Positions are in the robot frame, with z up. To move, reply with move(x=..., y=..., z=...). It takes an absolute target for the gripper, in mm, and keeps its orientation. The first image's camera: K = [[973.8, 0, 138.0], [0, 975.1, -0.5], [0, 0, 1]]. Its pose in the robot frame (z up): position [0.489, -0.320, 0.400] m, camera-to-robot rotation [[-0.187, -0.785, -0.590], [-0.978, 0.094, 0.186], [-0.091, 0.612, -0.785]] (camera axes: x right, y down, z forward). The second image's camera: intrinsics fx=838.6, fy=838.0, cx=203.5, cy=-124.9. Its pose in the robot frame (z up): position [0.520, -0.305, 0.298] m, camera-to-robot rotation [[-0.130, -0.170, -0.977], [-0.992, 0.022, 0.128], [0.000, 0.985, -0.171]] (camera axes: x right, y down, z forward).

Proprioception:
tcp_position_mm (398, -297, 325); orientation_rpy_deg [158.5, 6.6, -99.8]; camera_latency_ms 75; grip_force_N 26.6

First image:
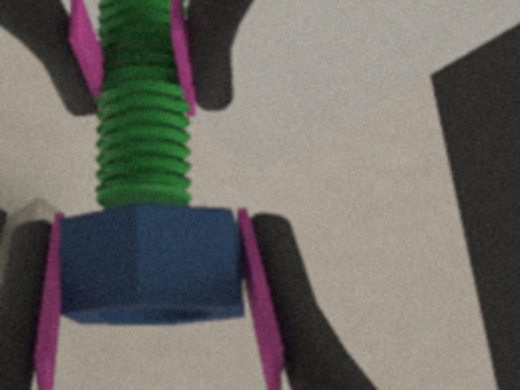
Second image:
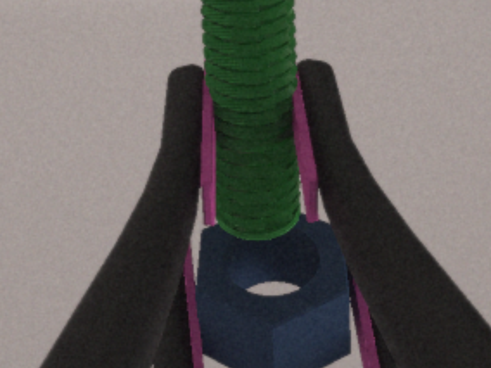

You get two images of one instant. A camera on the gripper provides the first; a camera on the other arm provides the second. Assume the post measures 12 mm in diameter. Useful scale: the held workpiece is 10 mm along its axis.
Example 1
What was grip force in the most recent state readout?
26.6 N
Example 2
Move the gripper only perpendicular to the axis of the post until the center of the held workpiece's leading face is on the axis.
move(x=394, y=-295, z=323)
